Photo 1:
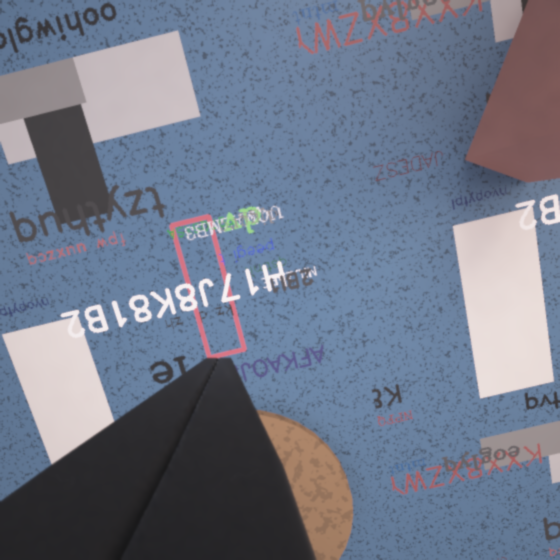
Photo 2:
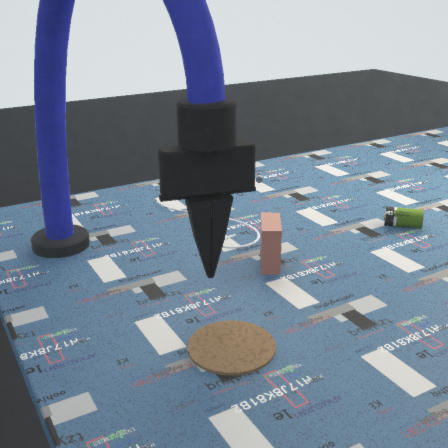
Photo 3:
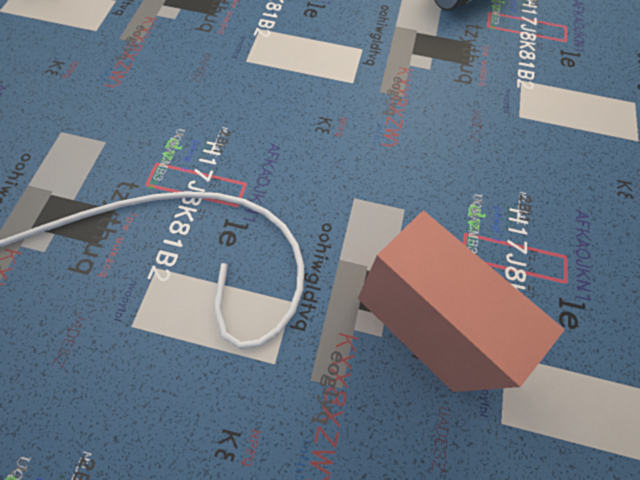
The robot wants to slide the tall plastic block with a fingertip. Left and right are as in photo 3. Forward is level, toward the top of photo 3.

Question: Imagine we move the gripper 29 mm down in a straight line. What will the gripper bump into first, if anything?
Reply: Nothing
